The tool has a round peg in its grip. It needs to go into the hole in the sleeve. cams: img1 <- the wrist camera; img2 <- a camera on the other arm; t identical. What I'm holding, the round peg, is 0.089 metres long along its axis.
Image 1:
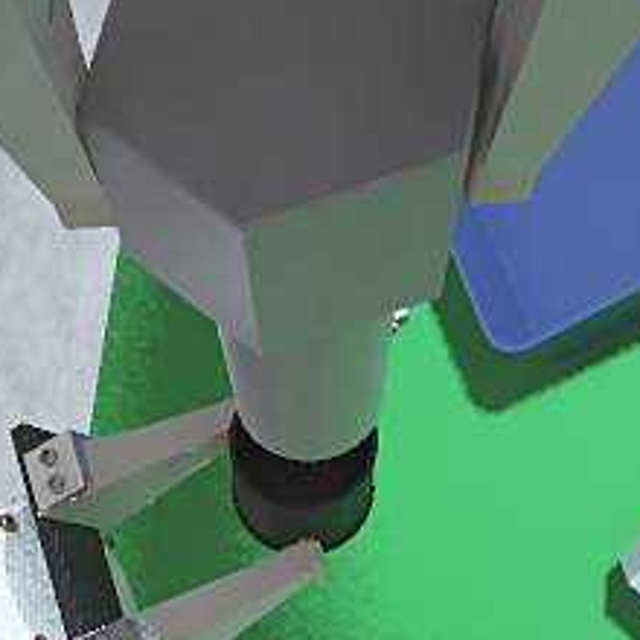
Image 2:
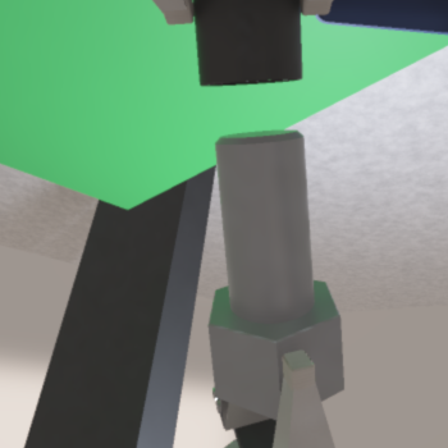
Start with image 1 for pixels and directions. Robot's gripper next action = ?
Shift the round peg 1.5 mm left and 2.2 mm toward the camera. Then push it straight in.
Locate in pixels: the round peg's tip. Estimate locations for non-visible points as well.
[309, 396]
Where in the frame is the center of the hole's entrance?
[302, 438]
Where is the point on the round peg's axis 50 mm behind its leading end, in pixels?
[300, 247]
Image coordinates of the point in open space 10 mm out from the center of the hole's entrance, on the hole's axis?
[302, 419]
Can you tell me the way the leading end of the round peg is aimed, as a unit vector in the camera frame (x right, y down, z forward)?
[0.08, 0.29, 0.95]
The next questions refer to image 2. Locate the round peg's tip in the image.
[258, 133]
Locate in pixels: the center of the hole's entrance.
[251, 83]
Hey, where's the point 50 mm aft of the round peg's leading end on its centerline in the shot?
[269, 272]
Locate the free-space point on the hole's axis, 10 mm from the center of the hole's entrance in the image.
[252, 113]
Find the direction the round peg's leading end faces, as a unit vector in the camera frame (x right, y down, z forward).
[-0.09, -0.99, -0.14]
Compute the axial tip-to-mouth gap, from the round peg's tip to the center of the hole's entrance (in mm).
16.9 mm
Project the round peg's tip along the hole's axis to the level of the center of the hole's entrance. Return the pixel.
[255, 83]
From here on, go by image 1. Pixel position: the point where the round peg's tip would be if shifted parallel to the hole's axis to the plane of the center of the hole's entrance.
[309, 429]
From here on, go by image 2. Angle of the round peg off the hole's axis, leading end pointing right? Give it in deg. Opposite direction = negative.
-1
